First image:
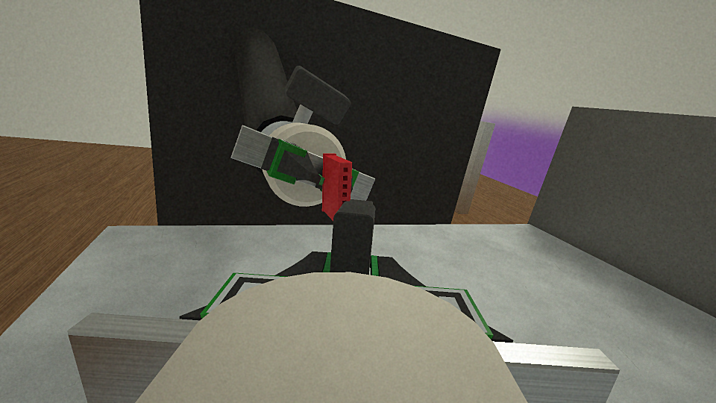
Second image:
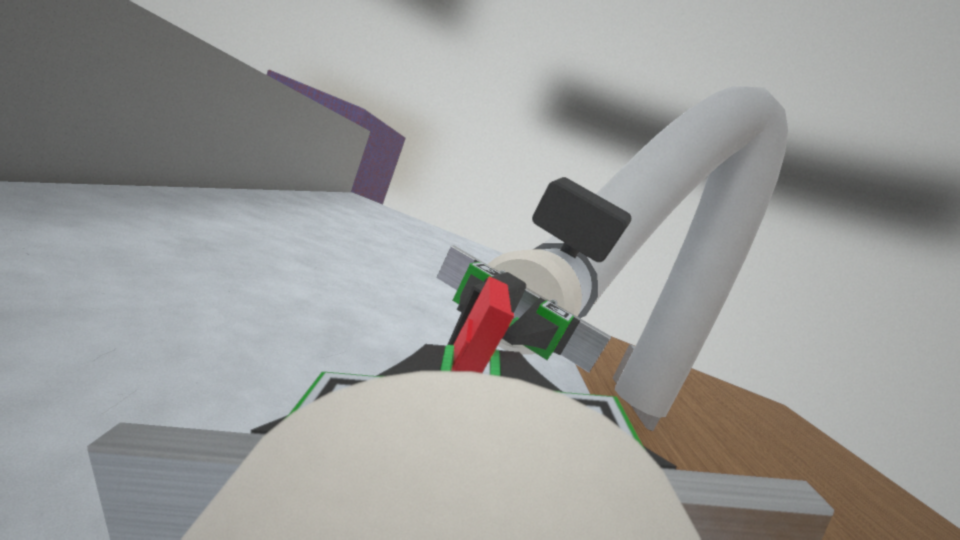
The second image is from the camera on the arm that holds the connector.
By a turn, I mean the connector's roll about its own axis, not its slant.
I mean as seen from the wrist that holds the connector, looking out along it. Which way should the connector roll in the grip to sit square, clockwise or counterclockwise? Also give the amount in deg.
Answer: Counterclockwise, 21°
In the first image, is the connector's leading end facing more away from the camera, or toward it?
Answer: Toward
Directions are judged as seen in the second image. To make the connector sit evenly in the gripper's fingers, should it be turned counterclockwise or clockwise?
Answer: Counterclockwise
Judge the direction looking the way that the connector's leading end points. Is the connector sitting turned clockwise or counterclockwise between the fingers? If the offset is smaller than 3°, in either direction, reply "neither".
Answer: Clockwise
